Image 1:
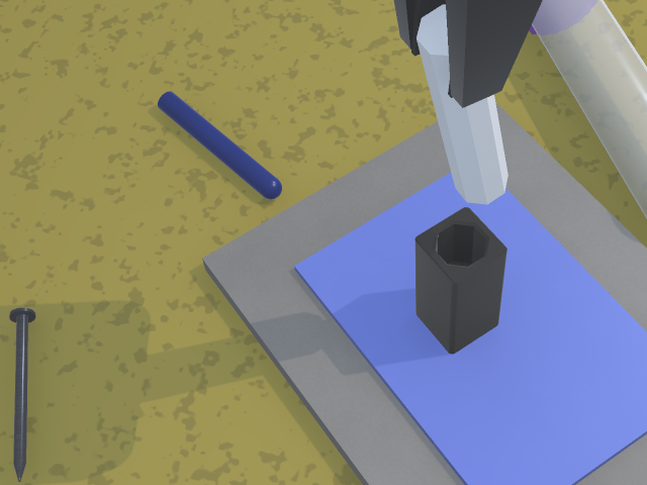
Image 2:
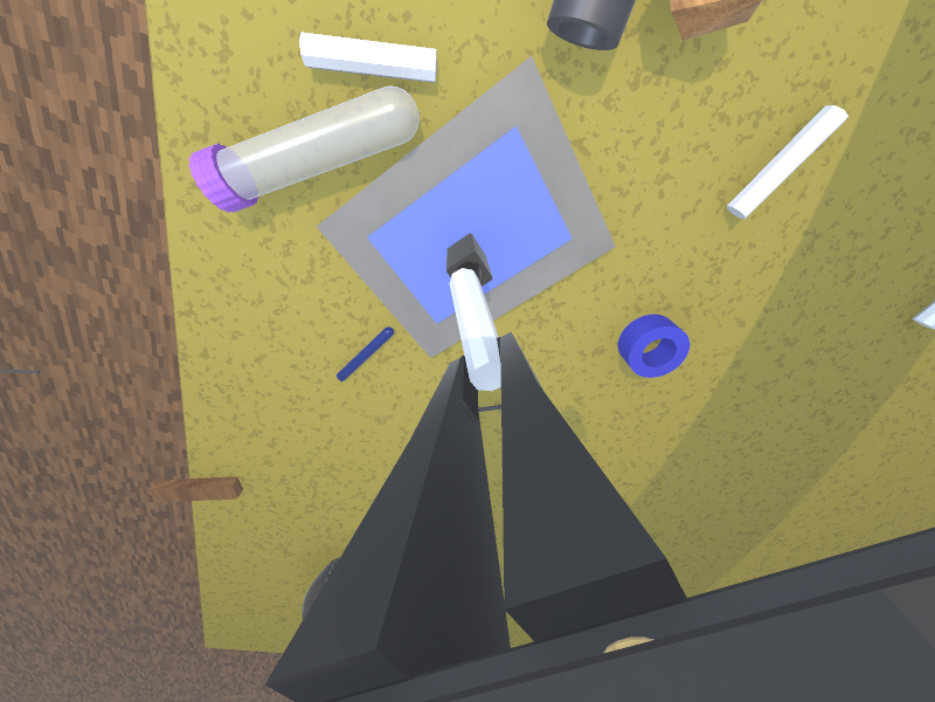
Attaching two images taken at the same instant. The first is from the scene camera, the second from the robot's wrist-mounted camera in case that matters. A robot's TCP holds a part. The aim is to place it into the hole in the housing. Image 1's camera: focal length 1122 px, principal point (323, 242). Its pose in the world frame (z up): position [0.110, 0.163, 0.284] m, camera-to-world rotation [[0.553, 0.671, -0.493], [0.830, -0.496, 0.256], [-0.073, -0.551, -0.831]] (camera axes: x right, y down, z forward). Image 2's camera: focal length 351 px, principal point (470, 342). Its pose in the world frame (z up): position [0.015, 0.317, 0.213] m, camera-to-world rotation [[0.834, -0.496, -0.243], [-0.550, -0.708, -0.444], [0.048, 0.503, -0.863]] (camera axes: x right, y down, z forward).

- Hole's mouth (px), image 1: (460, 243)
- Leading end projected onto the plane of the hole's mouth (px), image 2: (462, 266)
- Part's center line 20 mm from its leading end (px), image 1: (472, 137)
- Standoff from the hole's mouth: 21.0 mm
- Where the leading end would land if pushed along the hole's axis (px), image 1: (478, 231)
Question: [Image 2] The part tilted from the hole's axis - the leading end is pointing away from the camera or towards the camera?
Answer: Towards
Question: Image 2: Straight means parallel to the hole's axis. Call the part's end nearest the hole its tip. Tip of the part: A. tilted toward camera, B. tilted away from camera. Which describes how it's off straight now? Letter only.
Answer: A
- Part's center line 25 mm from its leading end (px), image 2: (473, 313)
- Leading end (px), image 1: (481, 181)
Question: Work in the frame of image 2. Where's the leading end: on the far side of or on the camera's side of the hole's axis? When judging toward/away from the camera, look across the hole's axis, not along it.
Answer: Camera's side
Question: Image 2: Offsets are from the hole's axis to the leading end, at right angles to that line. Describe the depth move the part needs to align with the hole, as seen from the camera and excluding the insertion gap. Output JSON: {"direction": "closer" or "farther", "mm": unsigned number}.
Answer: {"direction": "farther", "mm": 4.9}
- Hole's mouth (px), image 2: (469, 274)
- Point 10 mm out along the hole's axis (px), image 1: (462, 220)
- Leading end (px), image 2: (463, 281)
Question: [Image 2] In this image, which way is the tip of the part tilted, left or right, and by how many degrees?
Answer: Left, 4.9 degrees
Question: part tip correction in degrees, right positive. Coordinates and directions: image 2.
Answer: 4.9
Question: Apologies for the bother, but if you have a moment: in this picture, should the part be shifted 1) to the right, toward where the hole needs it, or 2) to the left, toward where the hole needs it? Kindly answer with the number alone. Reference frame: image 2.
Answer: 1
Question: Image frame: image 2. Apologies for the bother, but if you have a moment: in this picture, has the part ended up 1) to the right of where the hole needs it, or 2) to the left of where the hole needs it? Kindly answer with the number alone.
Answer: 2
